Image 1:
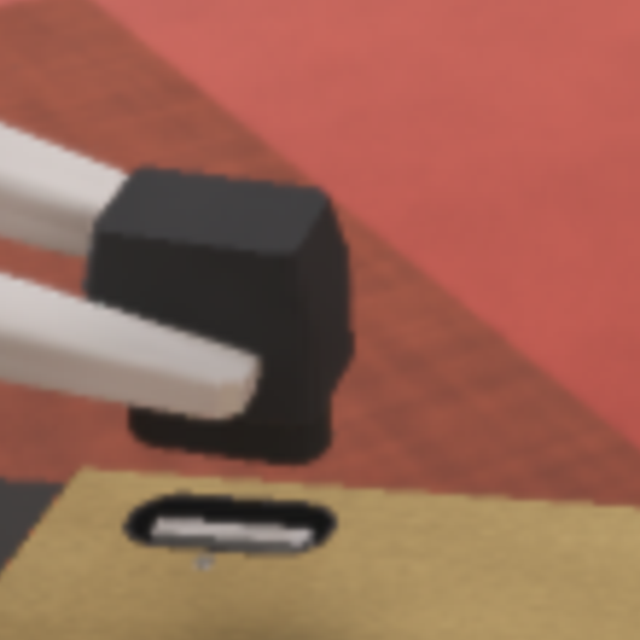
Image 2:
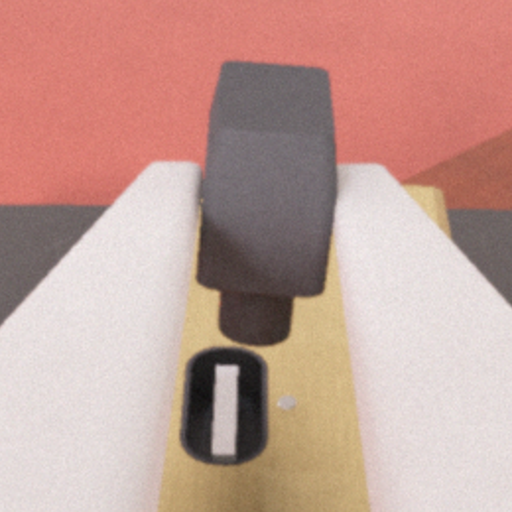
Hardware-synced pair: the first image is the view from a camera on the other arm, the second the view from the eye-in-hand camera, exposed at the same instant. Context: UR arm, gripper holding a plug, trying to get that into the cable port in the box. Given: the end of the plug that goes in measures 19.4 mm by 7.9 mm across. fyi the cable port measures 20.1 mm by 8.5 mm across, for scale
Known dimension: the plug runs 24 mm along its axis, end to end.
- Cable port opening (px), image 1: (230, 524)
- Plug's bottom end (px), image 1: (230, 434)
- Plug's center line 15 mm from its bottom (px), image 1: (219, 299)
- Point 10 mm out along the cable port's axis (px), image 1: (217, 435)
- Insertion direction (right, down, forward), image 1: [0.06, 0.88, 0.48]
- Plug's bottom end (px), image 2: (254, 301)
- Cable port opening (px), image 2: (225, 402)
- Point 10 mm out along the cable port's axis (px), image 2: (225, 331)
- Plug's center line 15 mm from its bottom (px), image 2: (267, 179)
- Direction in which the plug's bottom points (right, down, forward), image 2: [-0.05, 0.88, 0.47]
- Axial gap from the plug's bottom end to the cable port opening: 12 mm
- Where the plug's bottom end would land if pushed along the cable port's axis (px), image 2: (253, 387)
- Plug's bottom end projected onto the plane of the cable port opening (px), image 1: (246, 543)

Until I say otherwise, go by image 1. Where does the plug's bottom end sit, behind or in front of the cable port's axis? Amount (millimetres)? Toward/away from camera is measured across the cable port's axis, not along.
In front, 4 mm

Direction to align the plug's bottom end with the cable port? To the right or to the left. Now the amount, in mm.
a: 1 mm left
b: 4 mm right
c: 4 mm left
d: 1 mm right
a

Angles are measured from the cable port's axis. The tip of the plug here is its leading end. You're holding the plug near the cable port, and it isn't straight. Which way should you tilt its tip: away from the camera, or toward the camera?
toward

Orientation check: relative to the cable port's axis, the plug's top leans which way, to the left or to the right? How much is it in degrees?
Right, 3 degrees

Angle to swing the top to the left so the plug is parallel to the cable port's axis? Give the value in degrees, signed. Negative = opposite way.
3

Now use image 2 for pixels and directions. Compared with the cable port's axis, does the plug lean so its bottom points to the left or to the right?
Left

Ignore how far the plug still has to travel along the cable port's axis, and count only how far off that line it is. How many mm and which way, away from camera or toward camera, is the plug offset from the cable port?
3 mm away from the camera.
